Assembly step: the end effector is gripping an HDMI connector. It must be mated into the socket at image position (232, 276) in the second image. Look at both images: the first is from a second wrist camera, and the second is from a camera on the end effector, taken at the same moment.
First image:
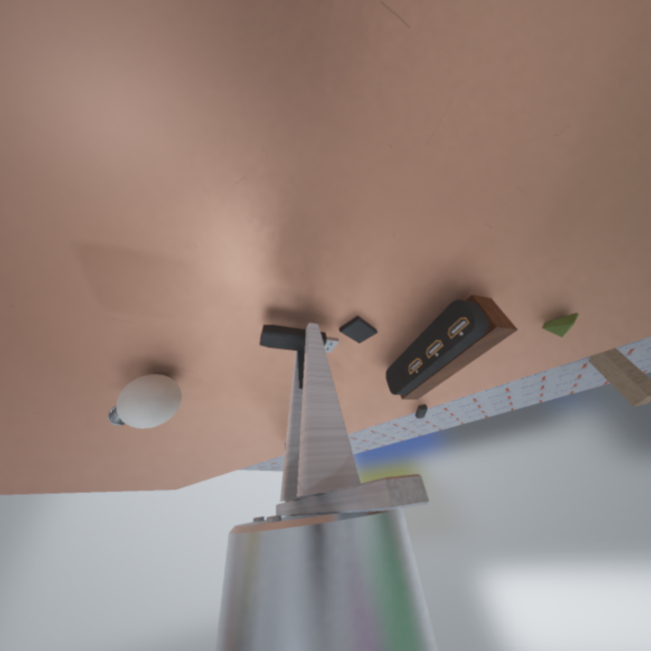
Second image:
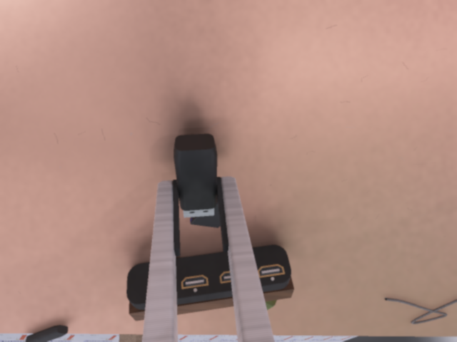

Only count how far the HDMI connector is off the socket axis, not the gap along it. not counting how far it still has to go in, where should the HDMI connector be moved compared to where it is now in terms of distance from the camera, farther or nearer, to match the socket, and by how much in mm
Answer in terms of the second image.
nearer, 6.8 mm
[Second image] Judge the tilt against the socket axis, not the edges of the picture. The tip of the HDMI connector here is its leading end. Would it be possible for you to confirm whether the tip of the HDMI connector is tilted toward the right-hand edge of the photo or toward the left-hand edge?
It is tilted toward the left-hand edge.
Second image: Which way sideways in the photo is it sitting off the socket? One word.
left
